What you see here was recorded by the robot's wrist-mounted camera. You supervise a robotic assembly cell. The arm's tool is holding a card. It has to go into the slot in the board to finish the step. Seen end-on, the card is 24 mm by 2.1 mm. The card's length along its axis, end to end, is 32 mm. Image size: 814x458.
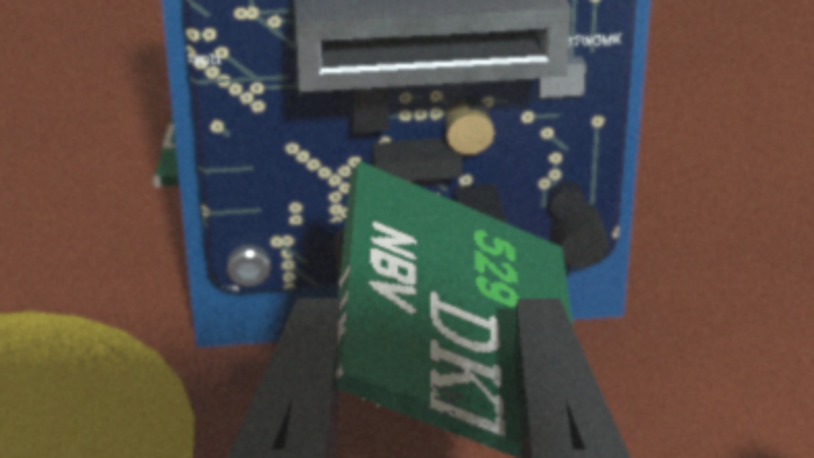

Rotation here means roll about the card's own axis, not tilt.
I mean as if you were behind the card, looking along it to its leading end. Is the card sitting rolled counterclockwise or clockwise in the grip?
Clockwise
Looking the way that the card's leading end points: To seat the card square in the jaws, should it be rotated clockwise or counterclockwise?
Counterclockwise
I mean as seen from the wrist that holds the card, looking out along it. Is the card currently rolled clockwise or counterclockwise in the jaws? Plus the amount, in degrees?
27 degrees clockwise
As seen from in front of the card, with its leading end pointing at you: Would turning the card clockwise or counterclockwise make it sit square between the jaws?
Clockwise
